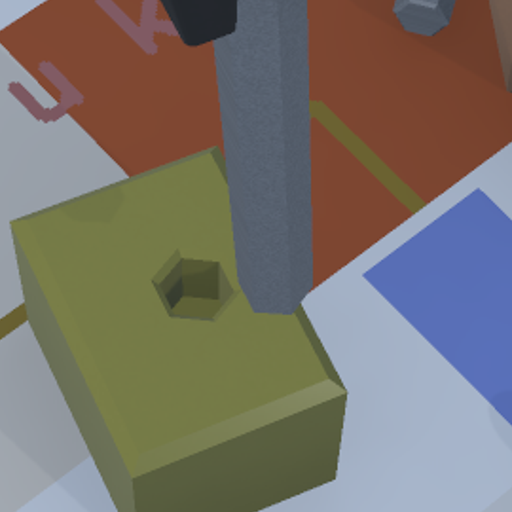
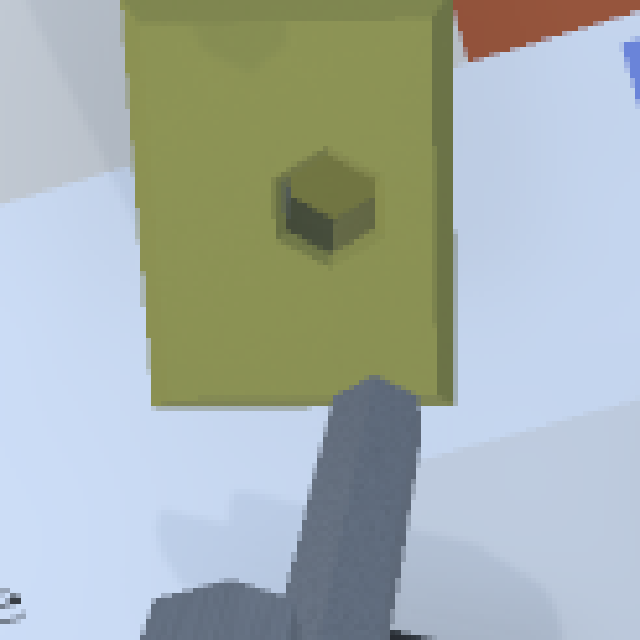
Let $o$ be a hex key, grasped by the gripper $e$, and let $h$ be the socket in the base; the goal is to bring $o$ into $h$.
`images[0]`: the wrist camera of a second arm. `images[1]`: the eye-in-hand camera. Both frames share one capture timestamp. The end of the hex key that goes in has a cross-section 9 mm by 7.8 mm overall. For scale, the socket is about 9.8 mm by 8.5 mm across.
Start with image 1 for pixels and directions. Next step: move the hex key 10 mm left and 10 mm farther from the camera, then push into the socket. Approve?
No. Swing the hex key's tail end 3° right and 4° farther from the camera, pivoting on its tip. Then make that move, and slide it straight in.
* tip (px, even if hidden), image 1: [275, 286]
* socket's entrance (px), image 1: [196, 284]
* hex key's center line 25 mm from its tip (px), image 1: [269, 180]
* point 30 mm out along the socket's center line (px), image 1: [194, 150]
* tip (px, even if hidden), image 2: [377, 417]
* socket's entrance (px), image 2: [329, 208]
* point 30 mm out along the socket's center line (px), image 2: [317, 329]
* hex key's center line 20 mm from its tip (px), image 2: [355, 525]
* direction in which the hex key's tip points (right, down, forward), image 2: [0.07, -0.50, 0.86]
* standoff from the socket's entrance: 18 mm
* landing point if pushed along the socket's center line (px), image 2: [380, 341]
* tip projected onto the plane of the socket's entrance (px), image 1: [271, 356]
